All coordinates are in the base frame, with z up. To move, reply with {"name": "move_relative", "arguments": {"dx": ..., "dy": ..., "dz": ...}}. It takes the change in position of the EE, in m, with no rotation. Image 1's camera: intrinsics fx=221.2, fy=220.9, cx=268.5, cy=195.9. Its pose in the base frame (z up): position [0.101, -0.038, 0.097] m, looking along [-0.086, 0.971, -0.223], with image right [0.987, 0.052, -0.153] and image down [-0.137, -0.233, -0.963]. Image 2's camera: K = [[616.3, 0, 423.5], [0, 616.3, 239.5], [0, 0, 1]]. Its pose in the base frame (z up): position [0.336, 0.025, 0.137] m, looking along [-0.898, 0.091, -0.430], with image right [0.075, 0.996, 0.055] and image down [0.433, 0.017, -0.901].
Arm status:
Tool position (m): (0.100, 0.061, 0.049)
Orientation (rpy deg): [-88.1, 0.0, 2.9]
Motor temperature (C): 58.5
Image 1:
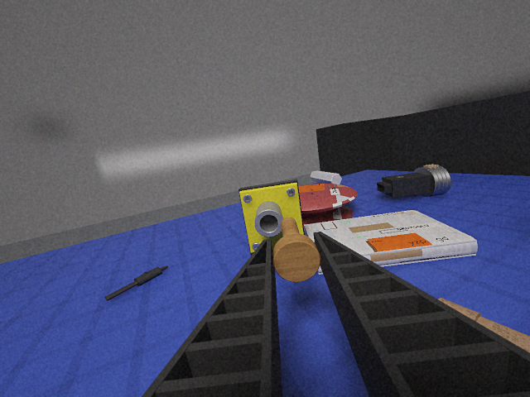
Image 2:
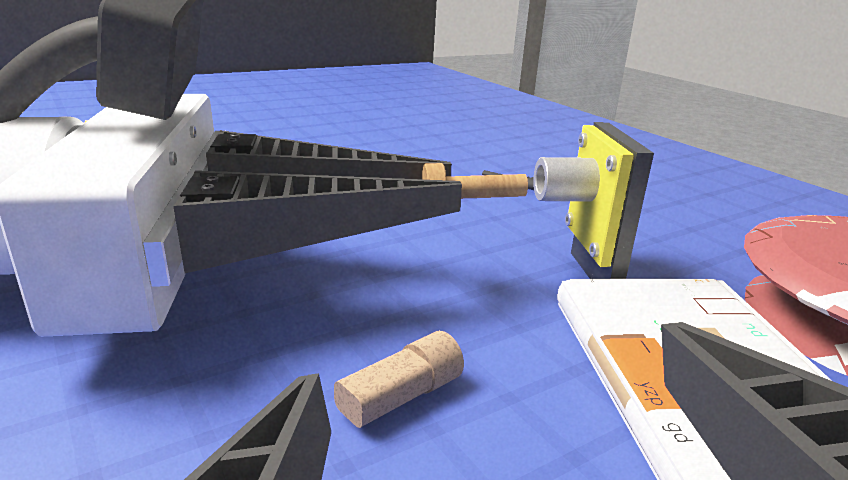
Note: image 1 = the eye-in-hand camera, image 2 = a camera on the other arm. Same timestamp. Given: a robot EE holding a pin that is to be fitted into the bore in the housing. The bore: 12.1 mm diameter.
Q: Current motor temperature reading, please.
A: 58.5 C
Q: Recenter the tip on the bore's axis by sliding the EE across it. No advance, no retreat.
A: {"name": "move_relative", "arguments": {"dx": -0.013, "dy": -0.001, "dz": -0.002}}
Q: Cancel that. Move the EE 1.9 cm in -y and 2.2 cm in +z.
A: {"name": "move_relative", "arguments": {"dx": 0.000, "dy": -0.019, "dz": 0.022}}
